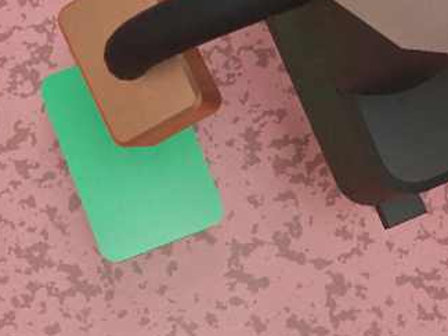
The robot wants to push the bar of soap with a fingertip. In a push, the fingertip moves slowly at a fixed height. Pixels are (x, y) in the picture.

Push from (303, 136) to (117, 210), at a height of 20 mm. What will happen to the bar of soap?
It slides, and turns clockwise by about 40° (seen from above).
